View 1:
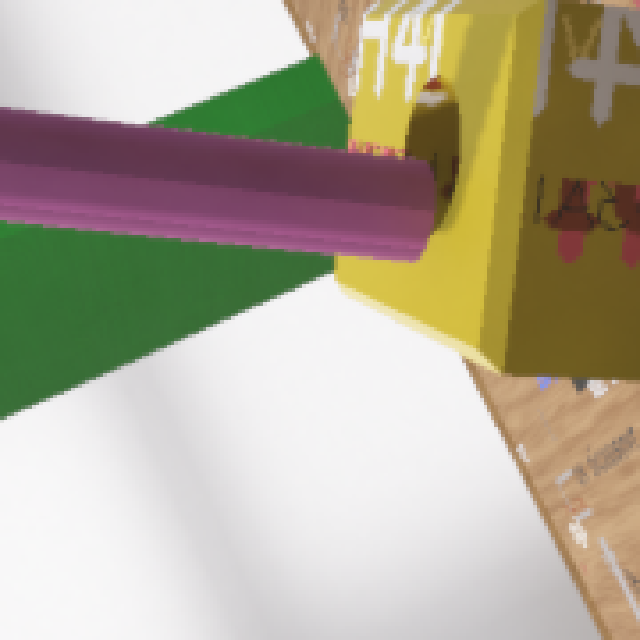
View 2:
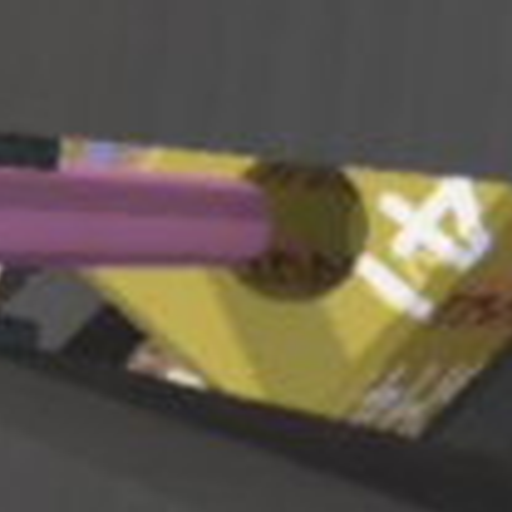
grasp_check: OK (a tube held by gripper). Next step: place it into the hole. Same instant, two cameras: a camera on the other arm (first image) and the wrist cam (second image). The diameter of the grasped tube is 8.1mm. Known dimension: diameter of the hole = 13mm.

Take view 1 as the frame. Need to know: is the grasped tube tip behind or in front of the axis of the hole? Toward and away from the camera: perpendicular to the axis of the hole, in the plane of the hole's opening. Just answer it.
In front

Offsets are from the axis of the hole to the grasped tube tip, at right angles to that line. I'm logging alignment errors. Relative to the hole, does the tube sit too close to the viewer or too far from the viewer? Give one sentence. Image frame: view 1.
It sits too close to the viewer.

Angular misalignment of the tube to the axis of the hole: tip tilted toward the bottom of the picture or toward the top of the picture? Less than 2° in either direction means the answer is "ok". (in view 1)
ok

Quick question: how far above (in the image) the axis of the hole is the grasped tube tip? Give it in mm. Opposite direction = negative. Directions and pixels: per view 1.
-4.4

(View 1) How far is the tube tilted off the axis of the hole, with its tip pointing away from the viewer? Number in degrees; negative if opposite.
0
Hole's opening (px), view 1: [430, 156]
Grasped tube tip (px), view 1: [416, 211]
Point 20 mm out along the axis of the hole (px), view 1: [182, 131]
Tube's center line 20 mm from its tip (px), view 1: [162, 182]
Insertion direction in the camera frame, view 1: [0.91, 0.08, 0.40]
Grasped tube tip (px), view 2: [223, 222]
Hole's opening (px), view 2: [291, 227]
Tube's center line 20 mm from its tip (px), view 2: [124, 217]
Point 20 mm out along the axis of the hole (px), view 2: [191, 219]
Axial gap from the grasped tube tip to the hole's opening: 1.8 mm
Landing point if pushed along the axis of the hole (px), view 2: [231, 223]
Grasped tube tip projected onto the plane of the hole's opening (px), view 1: [437, 213]
